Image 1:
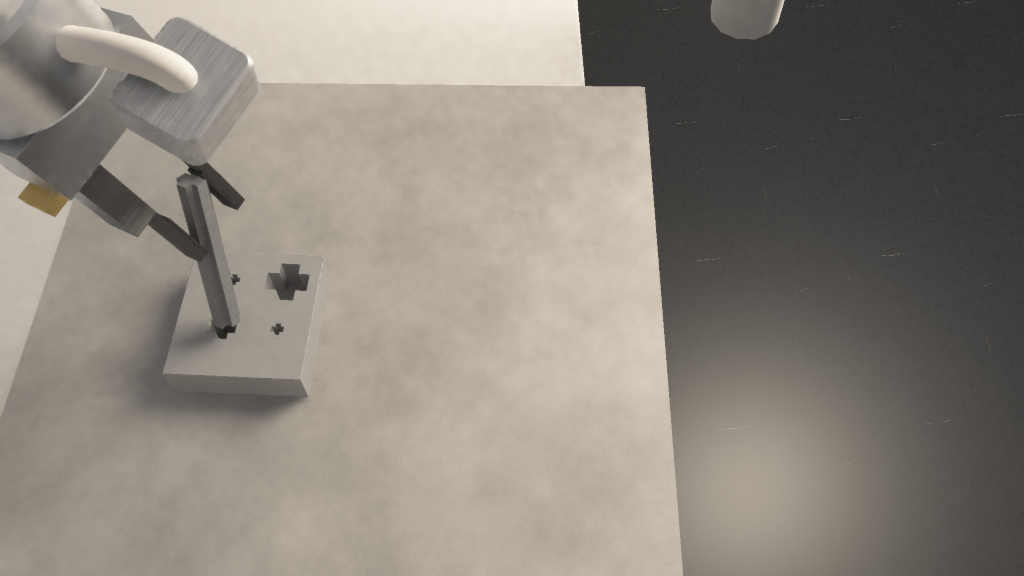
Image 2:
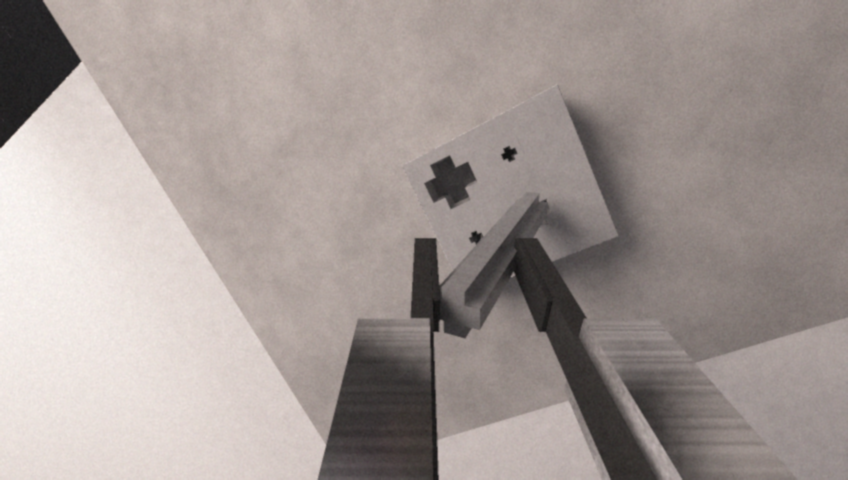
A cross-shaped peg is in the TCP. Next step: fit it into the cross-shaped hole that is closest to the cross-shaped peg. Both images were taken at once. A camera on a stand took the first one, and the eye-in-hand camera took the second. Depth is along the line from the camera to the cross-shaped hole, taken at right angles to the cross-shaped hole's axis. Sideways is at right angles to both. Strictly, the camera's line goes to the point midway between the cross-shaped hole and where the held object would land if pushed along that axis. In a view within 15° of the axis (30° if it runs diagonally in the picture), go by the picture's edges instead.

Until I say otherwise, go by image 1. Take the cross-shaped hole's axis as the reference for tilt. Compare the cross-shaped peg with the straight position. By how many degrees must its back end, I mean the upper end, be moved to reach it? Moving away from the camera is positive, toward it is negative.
-16.9°
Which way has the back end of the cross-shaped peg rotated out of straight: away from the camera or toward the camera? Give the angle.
Away from the camera, 16.9°
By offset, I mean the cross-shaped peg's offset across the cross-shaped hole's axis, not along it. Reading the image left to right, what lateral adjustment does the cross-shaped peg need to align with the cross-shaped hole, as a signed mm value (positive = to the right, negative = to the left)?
-4.2 mm
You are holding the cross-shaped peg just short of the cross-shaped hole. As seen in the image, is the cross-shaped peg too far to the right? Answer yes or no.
Yes
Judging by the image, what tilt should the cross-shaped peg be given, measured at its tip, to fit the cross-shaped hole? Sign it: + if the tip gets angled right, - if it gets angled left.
11.2°
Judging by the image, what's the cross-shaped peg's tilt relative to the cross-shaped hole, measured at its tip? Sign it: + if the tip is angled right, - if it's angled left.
-11.2°
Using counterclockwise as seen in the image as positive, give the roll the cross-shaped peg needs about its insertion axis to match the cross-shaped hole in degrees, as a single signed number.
26.0
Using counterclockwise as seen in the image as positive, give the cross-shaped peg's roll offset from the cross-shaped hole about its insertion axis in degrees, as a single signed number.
-26.0
